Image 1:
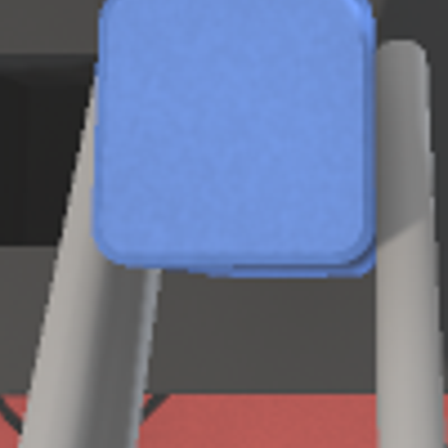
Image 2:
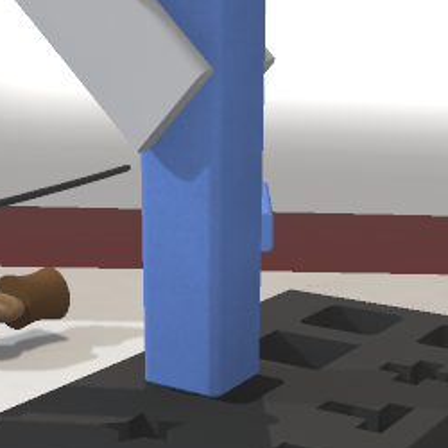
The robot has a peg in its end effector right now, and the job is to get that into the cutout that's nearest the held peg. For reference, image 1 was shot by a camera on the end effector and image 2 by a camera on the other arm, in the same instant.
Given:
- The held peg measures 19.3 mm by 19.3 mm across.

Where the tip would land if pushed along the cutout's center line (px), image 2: (202, 380)
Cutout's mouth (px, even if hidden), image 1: (292, 145)
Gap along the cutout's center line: 0.7 mm
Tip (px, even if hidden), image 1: (297, 194)

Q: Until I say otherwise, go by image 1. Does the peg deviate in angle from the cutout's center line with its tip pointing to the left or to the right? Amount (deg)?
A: Left, 2°

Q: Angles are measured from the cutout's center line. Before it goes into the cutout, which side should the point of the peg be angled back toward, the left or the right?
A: It should be angled back toward the right.

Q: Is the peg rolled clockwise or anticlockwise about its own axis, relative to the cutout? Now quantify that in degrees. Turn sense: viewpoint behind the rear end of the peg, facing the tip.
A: 0°
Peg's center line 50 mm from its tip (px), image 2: (202, 146)
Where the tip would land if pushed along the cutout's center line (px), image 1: (297, 194)
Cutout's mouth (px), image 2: (227, 384)
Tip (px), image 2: (202, 377)
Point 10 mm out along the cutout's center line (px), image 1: (284, 139)

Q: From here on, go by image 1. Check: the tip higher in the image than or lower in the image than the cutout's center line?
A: Lower

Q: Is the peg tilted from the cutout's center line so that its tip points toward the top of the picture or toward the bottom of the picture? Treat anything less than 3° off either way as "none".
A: none
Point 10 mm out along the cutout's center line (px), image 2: (228, 340)
